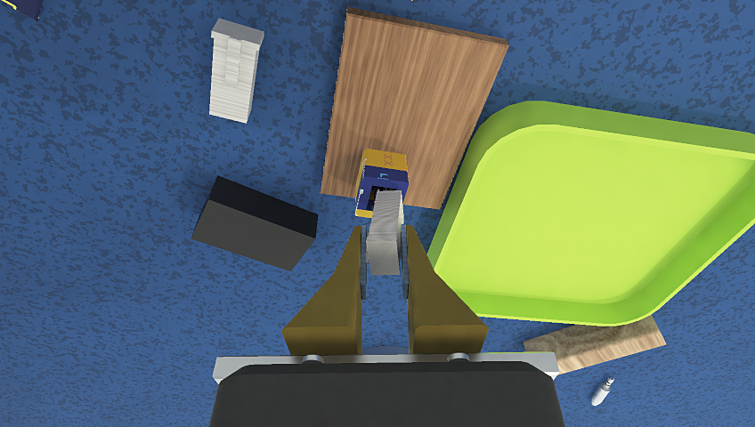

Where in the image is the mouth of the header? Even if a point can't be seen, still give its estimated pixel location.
(381, 199)
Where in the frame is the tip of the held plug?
(390, 204)
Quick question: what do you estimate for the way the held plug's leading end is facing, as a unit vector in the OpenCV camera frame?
[0.09, -0.59, 0.80]
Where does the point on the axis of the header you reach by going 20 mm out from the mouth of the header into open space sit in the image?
(382, 242)
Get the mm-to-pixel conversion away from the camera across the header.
2.0
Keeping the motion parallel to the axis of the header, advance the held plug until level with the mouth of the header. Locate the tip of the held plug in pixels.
(390, 200)
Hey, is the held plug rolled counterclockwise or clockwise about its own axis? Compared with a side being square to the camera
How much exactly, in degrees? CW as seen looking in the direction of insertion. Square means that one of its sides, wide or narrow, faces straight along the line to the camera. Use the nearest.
counterclockwise, 12°
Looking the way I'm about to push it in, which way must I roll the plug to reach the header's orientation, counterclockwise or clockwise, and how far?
Clockwise, 18°.
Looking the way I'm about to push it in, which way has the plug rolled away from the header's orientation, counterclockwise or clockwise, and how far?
Counterclockwise, 18°.
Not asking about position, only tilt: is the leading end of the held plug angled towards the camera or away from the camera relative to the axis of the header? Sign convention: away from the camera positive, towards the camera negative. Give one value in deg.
10
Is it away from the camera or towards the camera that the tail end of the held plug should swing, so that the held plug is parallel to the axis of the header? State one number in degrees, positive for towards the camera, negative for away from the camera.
-10
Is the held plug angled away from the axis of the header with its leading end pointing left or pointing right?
right
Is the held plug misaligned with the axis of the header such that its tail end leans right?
no
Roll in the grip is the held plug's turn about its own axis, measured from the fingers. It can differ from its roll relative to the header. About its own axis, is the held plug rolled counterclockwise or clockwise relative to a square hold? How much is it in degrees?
counterclockwise, 5°
